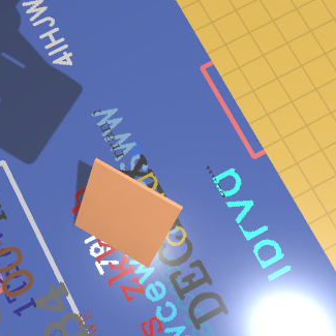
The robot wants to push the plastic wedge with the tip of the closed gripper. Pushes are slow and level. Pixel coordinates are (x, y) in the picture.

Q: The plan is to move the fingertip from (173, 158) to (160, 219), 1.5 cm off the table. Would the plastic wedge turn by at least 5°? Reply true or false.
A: true
